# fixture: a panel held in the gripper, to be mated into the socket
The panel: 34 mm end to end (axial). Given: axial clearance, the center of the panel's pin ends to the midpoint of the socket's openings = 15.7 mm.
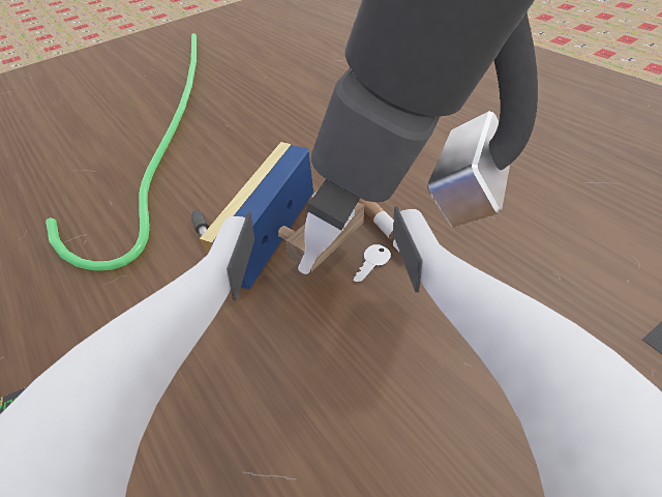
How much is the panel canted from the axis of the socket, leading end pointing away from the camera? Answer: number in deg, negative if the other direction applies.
9
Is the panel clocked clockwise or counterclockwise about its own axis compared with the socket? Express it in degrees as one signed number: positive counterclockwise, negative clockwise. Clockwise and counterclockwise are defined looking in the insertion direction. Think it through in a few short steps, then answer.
Across its leading end, its midline runs from [277, 234] to [320, 199]
Matched to the socket, that would run from [277, 235] to [320, 197]
So it's rolled about 4° clockwise
=> -4
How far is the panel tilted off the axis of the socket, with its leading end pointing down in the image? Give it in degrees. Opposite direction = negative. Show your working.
Leading end at [299, 216]
30 mm back along its center line: [334, 234]
If it were straight, that would be at [339, 226]
The difference has a component of 9.1 px down in the image
At about 1.51 px/mm, that's 9.1 / 1.51 = 6.0 mm
Its rear end leans asin(6.0 / 30) = 12° that way, so its leading end points up in the image
=> -12
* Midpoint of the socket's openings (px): [277, 222]
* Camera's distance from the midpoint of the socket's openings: 27.1 cm
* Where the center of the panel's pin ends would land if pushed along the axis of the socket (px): [279, 210]
